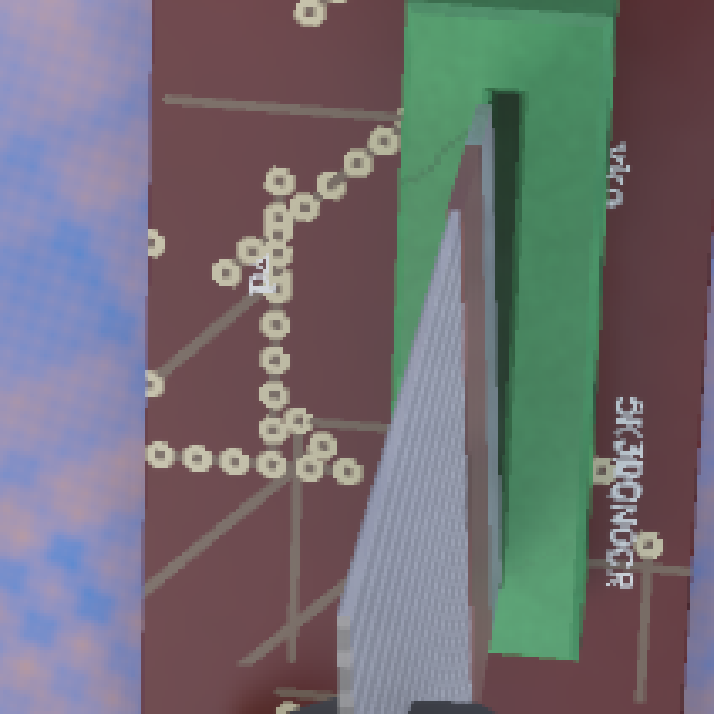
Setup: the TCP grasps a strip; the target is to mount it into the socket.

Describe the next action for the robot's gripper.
Roll the strip 3.4 deg clockwise, as seen from its rear end. Then push it straight in.
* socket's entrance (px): [493, 343]
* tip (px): [489, 346]
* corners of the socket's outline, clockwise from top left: [488, 94], [520, 96], [497, 583], [467, 580]
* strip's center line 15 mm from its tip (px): [444, 552]
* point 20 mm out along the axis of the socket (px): [431, 632]
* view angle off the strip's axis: 30.6 deg
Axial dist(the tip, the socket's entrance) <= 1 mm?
yes
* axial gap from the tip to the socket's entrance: 0.1 mm
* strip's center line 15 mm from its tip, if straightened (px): [444, 552]
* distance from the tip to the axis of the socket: 0.2 mm
